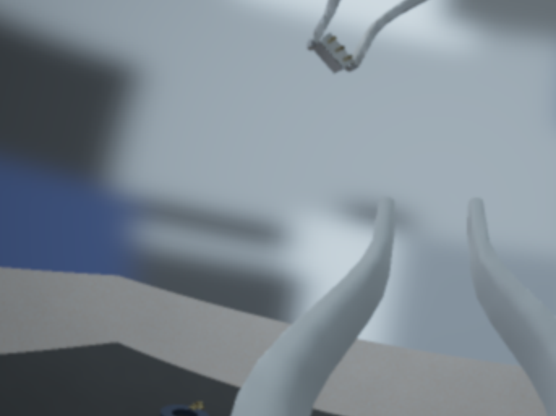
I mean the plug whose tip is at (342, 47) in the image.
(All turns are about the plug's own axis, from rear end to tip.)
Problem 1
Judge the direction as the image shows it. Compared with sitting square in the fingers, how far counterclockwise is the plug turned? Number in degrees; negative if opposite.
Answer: -20
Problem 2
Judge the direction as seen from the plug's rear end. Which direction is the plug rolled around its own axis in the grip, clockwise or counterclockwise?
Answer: Counterclockwise
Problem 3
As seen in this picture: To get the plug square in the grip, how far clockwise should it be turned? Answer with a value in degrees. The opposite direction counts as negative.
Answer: -20
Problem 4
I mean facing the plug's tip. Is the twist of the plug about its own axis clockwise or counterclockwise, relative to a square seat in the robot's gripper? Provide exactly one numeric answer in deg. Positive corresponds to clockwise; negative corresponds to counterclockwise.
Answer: 20
